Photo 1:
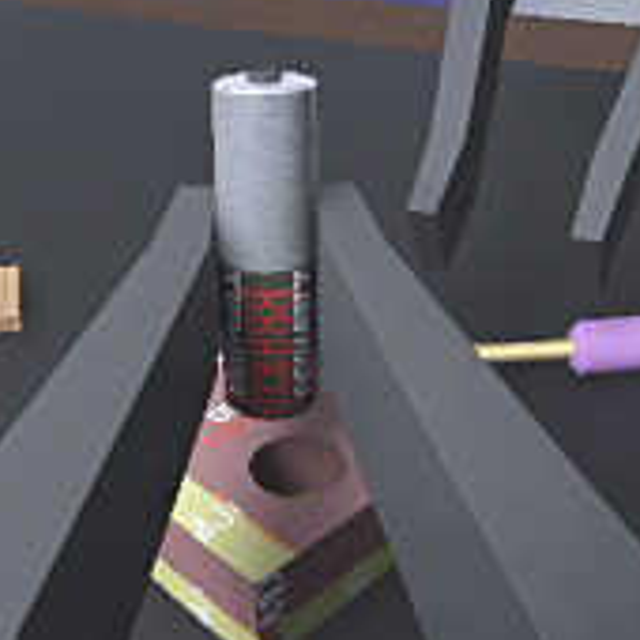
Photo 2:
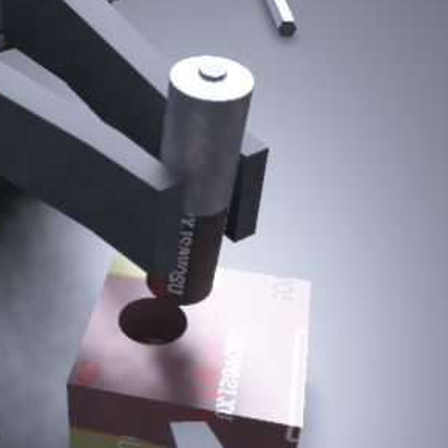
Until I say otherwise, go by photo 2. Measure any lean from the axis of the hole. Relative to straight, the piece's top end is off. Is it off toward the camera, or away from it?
toward

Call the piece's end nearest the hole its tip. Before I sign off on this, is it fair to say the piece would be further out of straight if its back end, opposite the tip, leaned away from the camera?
No

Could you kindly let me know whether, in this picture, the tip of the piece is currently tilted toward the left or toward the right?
The tip is tilted toward the left.

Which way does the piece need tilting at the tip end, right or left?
Right

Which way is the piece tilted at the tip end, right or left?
Left

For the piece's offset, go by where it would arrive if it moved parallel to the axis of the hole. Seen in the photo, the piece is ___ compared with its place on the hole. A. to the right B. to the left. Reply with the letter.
A
